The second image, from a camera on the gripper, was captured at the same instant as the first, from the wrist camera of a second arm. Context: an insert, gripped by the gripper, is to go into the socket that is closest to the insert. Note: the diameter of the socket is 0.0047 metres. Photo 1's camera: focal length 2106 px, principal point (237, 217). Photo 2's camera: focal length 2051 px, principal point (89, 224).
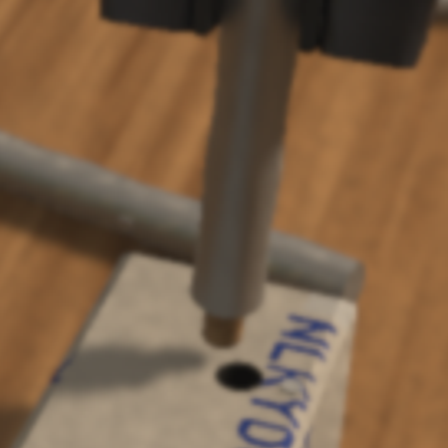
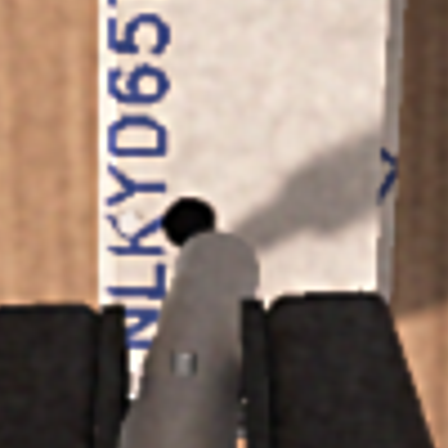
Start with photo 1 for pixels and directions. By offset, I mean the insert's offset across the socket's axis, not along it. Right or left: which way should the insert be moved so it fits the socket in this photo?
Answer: right
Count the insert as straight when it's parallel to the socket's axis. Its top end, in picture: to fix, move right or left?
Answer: left
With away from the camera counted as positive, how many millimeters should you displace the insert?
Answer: -3 mm
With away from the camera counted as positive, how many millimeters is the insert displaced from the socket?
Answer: 3 mm
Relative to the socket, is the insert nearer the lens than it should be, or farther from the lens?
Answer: Farther
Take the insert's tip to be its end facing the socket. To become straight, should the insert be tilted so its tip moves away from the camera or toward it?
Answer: It should be tilted so its tip moves toward the camera.
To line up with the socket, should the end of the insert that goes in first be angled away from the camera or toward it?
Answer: toward
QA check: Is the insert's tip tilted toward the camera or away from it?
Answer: The tip is tilted 5° away from the camera.
